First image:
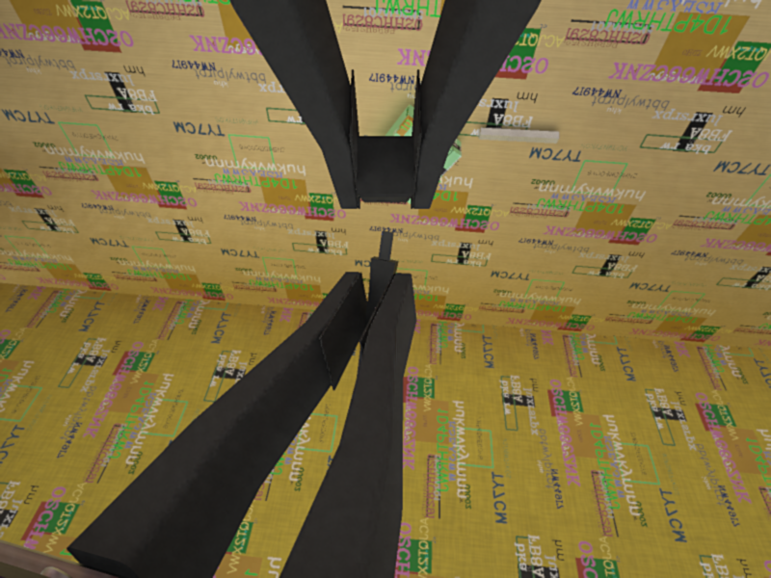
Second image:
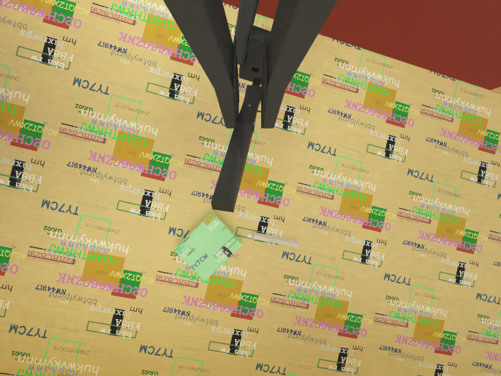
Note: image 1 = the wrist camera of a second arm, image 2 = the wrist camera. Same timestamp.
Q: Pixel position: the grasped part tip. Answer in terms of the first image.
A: (388, 231)
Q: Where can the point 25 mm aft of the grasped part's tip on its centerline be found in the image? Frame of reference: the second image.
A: (249, 109)
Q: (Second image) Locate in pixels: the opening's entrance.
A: (255, 70)
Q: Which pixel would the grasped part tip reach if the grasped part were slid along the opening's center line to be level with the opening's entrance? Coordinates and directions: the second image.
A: (257, 71)
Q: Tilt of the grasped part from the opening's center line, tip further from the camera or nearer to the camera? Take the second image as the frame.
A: nearer
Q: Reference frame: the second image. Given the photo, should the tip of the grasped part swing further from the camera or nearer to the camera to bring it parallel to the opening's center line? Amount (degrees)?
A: 5 deg further
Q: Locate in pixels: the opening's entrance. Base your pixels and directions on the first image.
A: (384, 201)
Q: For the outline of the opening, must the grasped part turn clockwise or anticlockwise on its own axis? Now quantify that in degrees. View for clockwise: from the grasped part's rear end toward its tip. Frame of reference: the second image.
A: Hard to tell from this view: somewhere between 33 deg clockwise and 0 deg. I'd look again from closer, or from another side.
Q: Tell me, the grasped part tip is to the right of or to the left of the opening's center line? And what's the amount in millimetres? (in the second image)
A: 1.2 mm right
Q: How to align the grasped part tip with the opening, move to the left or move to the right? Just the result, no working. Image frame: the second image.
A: left
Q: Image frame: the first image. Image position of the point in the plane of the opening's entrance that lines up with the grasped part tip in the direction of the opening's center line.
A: (388, 201)
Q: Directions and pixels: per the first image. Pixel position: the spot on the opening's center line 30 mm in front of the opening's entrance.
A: (384, 297)
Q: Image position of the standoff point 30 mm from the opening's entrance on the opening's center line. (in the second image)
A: (255, 99)
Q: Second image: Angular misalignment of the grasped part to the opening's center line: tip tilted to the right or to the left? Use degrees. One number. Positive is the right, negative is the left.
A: 10
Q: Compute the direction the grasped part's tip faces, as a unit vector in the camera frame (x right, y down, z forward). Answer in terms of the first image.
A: [0.13, -0.96, -0.26]
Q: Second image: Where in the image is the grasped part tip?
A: (257, 79)
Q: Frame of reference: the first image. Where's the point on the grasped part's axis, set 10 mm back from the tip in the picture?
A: (384, 262)
